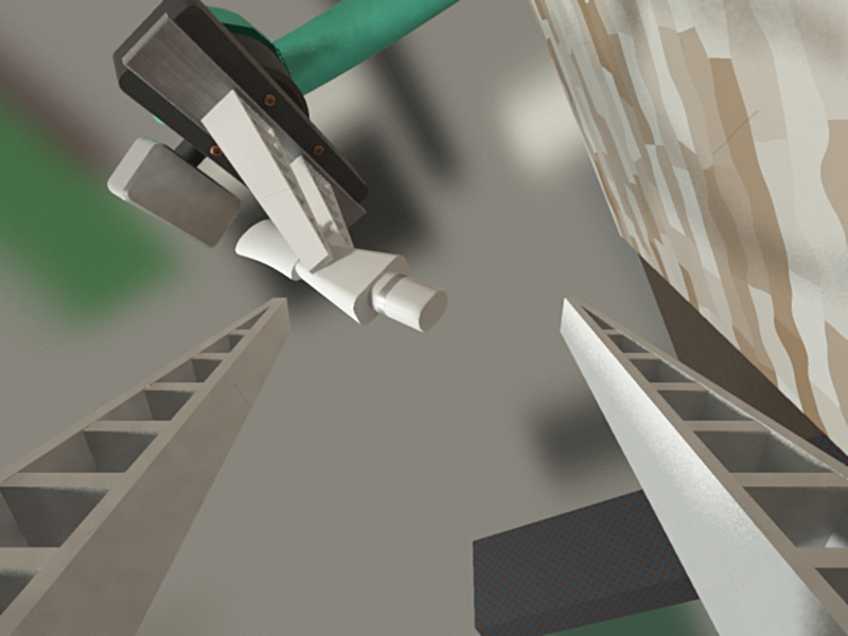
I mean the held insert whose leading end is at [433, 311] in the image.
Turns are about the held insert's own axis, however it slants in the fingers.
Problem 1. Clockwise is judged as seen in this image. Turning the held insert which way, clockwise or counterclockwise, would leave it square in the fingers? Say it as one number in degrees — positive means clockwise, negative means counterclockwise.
-21
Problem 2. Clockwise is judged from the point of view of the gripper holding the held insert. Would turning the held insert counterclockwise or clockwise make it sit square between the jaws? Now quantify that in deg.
21 deg clockwise
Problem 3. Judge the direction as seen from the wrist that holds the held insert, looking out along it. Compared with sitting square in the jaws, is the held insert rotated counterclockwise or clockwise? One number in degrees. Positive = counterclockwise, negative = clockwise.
+21
